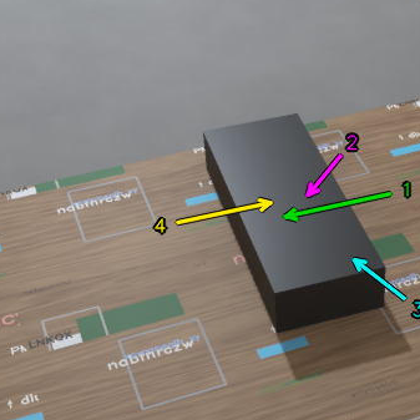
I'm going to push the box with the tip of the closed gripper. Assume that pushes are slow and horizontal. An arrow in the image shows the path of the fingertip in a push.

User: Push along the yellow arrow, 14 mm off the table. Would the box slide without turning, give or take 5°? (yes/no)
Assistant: no
